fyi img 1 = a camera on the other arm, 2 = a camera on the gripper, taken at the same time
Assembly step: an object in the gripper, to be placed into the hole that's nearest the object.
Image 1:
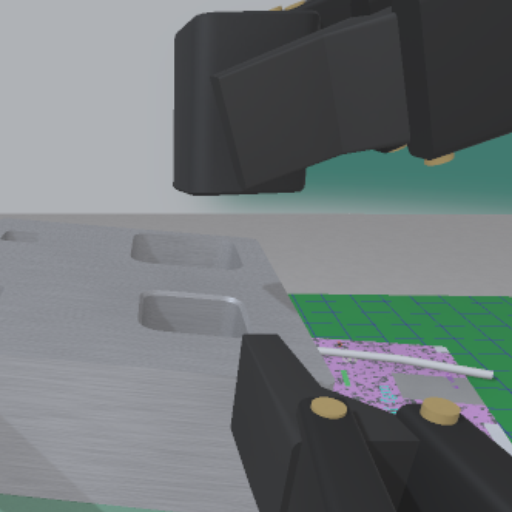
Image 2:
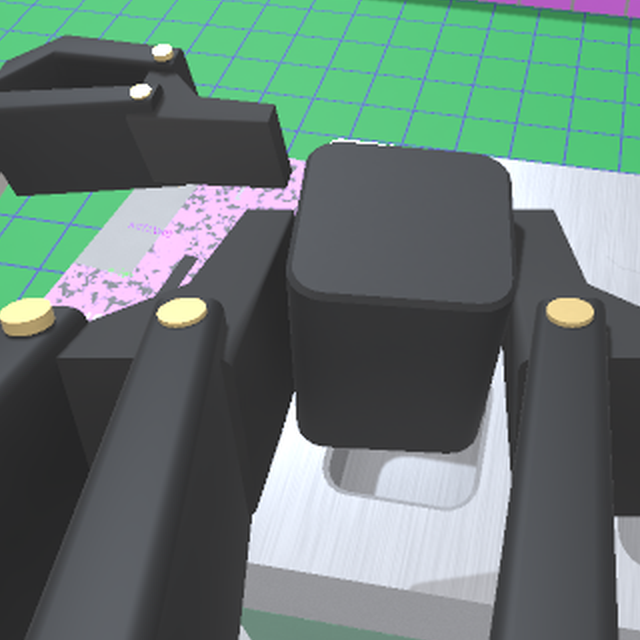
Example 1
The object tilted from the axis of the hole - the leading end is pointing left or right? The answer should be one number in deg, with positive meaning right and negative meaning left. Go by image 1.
7
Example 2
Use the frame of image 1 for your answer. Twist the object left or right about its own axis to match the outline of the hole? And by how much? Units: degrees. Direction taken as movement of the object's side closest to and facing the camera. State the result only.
9 degrees left
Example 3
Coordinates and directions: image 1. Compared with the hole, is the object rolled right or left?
Right
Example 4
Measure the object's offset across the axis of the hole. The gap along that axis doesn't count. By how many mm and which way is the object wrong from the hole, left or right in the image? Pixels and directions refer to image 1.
5.2 mm right
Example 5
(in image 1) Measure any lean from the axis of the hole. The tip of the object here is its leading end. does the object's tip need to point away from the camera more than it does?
yes
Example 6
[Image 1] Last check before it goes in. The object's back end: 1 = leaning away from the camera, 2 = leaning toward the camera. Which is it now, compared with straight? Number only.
1
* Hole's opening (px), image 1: [193, 311]
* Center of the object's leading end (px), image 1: [234, 190]
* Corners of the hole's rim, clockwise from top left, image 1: [144, 290], [238, 298], [251, 337], [141, 327]
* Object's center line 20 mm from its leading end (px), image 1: [239, 91]
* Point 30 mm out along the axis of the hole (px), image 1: [211, 187]
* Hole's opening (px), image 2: [410, 428]
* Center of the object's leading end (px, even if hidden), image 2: [391, 373]
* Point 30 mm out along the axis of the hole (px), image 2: [398, 341]
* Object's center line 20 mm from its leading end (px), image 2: [400, 286]
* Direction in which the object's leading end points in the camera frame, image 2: [-0.12, 0.65, 0.75]
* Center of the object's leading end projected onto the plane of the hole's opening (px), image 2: [404, 456]
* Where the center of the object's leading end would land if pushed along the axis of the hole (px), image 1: [214, 313]
